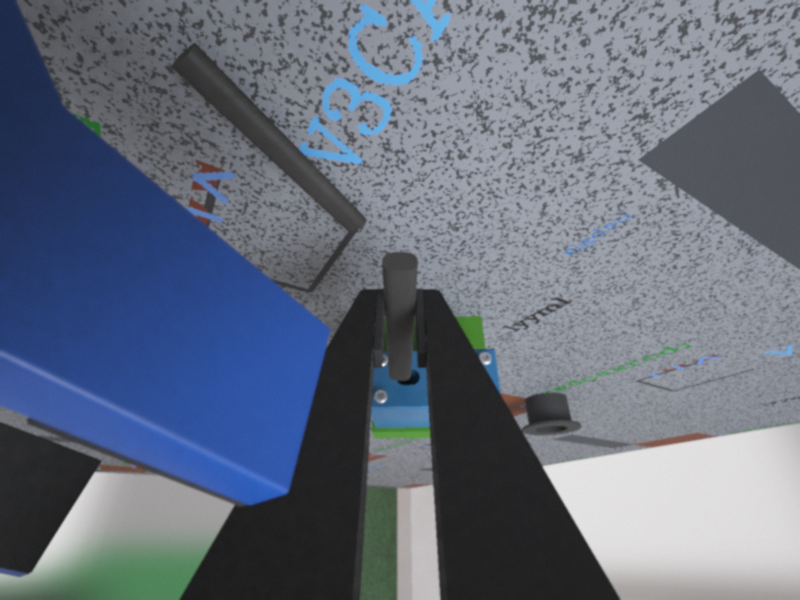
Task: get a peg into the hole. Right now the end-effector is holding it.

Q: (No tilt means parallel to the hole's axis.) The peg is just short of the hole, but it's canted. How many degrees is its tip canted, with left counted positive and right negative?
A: +3°
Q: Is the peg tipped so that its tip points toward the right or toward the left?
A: Its tip points toward the left.
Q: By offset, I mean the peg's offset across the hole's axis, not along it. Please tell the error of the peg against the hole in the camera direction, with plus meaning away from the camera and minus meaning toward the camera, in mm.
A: -2.3 mm
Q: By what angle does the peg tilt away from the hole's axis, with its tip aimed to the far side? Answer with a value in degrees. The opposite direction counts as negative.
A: -2
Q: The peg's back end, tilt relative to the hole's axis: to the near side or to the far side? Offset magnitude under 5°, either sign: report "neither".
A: neither
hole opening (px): x=407, y=377
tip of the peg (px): x=400, y=373
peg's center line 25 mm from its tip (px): x=400, y=347
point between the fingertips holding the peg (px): x=400, y=296
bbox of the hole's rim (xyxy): [396, 369, 419, 385]
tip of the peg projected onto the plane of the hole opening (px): x=401, y=382
